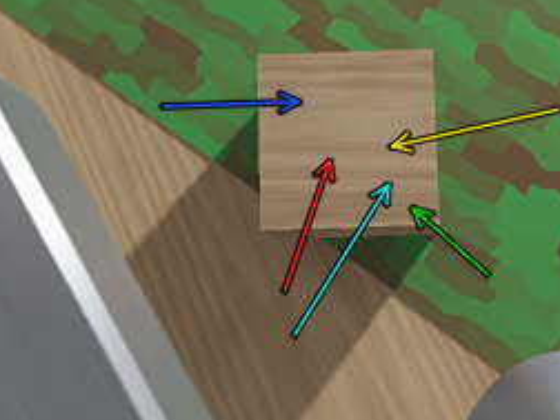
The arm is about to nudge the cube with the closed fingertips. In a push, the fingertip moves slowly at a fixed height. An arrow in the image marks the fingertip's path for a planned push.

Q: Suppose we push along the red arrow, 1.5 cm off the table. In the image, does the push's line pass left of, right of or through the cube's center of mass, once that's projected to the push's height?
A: Left of it

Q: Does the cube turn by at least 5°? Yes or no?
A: Yes
